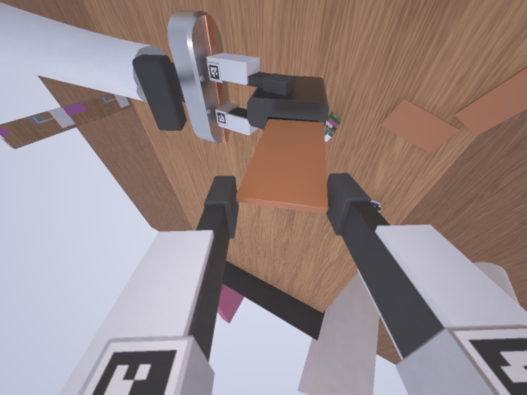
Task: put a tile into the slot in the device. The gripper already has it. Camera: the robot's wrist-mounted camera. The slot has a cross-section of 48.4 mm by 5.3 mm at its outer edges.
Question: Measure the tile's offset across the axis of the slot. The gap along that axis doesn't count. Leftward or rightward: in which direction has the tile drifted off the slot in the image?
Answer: Rightward

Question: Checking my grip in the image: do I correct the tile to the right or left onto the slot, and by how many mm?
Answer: Left, 2.9 mm

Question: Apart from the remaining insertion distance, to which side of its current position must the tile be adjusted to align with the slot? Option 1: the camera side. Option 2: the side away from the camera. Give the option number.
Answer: 2

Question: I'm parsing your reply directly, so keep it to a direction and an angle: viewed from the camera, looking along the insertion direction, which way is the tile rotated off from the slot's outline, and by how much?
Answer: counterclockwise 2°

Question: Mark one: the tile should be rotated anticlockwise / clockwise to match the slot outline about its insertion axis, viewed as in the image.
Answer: clockwise

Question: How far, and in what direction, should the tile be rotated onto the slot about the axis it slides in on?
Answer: 2 degrees clockwise

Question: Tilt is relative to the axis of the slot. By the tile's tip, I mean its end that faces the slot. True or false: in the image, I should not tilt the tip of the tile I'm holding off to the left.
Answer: False

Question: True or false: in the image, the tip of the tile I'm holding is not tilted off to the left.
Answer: True
